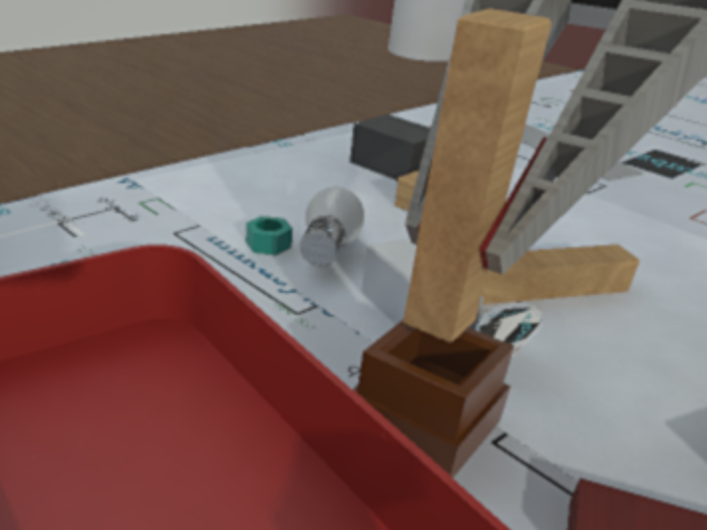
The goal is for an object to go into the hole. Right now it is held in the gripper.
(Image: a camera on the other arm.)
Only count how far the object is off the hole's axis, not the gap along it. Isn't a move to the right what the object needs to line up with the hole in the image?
Yes

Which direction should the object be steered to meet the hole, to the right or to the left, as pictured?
It should be steered to the right.

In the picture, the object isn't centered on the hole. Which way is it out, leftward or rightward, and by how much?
Leftward, 2 mm
